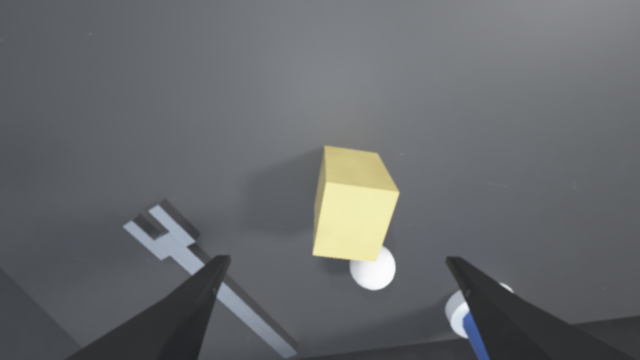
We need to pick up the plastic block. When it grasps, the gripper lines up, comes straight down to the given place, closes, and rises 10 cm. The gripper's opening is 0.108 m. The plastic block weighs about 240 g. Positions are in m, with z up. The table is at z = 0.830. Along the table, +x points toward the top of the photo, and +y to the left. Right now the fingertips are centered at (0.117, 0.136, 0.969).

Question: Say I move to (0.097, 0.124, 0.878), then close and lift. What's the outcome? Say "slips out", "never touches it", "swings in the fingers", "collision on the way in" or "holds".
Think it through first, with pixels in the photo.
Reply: Open fingertips: (281, 199) and (407, 200)
Their height above the table: 0.048 m
Way in: clear.
The fingers overlap it by 0.030 m from their tips.
Width at the pads: 0.052 m
Once gripped, the pads press on it about 5° from head-on.
Weight: about 240 g
Center of mass: (348, 199), 0.005 m horizontally from the middle of where it's gripped
The pads can hold that.
Answer: holds
